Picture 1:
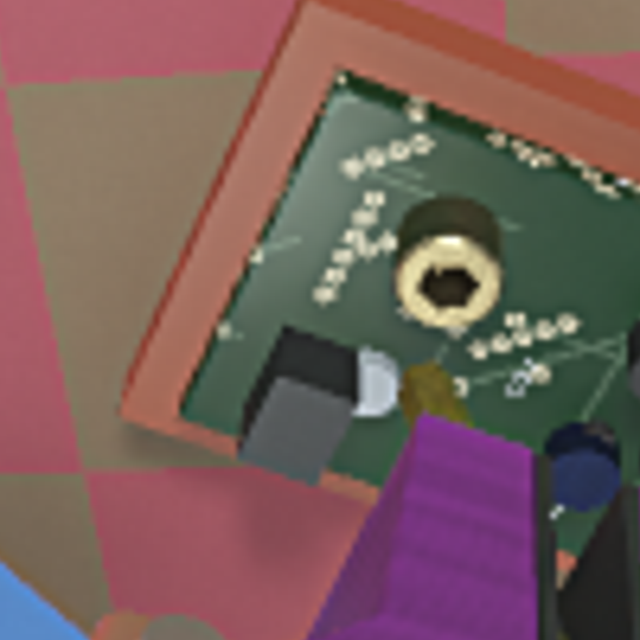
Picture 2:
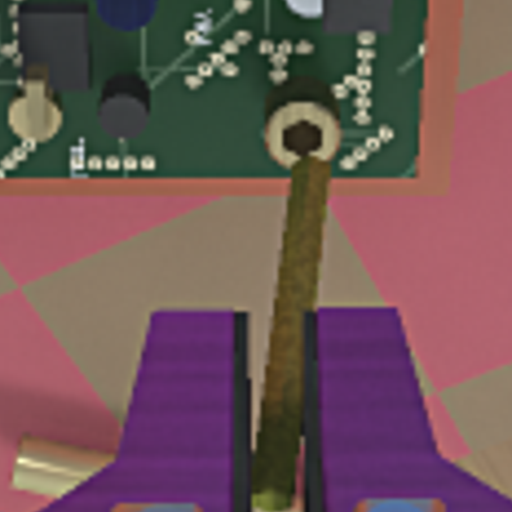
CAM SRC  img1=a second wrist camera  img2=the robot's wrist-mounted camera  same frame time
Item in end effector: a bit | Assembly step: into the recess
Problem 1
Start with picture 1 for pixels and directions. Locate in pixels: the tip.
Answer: [424, 385]
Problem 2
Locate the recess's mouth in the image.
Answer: [448, 285]
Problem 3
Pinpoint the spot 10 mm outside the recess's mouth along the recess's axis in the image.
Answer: [445, 365]
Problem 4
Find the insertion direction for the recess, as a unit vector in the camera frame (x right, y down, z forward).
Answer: [0.02, -0.63, 0.78]
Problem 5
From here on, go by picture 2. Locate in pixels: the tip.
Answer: [311, 167]
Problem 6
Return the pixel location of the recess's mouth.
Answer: [302, 138]
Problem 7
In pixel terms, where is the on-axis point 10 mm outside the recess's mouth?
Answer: [305, 189]
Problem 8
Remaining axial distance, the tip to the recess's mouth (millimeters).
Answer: 10 mm
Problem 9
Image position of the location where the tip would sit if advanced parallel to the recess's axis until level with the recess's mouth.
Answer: [308, 118]
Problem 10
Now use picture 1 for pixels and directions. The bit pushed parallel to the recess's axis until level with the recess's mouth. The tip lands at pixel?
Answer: [427, 307]
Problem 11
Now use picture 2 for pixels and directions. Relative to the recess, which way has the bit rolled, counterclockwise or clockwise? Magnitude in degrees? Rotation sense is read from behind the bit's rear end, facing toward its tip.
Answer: Can't tell exactly from this view: probably between 24 deg clockwise and 6 deg counterclockwise. A closer look or another angle would help.
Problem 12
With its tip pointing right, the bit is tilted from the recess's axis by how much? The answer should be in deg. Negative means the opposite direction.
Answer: 7
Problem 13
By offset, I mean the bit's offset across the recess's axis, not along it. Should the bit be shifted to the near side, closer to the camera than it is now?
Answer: No
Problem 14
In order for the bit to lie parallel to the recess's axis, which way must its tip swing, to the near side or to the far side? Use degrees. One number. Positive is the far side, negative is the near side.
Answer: 14
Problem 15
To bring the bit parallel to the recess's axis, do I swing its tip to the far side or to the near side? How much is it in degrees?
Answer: Far side, 14 deg
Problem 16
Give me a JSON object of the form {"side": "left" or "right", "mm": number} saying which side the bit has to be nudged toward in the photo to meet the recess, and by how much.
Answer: {"side": "left", "mm": 1}
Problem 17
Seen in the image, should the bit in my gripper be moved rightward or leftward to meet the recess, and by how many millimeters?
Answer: Leftward, 1 mm
